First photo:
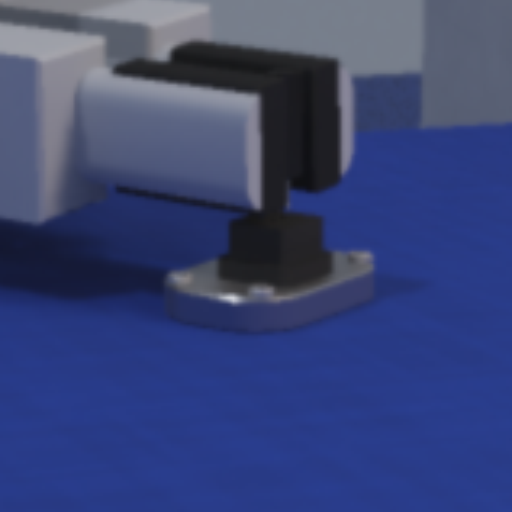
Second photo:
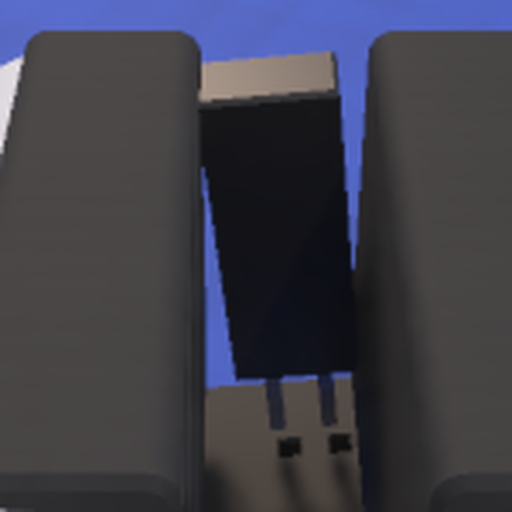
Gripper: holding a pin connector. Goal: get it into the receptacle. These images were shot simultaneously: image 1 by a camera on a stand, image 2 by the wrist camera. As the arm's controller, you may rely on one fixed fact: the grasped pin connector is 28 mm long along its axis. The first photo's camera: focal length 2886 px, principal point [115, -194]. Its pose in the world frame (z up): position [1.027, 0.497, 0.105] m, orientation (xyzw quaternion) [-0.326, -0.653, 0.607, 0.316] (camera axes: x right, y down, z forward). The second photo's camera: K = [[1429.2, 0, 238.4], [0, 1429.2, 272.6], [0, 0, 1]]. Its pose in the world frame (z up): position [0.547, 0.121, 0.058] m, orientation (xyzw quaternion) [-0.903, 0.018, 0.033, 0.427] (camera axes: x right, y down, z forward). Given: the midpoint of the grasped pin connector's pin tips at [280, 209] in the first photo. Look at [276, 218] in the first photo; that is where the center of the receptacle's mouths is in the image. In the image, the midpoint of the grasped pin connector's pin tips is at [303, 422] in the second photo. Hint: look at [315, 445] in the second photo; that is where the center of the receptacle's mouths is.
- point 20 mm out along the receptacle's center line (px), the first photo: [278, 119]
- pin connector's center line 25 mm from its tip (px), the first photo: [283, 84]
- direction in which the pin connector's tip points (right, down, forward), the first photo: [-0.02, 1.00, 0.04]
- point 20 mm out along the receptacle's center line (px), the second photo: [301, 213]
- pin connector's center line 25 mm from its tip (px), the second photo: [271, 118]
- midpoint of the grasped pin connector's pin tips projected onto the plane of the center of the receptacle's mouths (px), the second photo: [305, 441]
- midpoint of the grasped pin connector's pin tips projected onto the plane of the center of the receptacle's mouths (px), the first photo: [280, 218]

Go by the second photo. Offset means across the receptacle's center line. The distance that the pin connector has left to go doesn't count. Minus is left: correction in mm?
0.7 mm

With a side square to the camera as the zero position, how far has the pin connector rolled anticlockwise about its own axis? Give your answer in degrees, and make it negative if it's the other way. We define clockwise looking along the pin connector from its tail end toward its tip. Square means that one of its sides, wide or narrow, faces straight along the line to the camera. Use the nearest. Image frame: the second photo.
-2

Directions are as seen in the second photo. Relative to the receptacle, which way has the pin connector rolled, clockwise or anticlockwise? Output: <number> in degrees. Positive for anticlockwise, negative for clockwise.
-2

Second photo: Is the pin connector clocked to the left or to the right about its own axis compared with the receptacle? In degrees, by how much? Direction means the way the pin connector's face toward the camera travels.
left, 2 degrees

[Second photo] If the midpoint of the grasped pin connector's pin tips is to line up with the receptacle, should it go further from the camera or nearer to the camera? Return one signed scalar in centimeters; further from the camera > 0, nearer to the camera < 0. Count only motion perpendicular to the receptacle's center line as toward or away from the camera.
-0.05
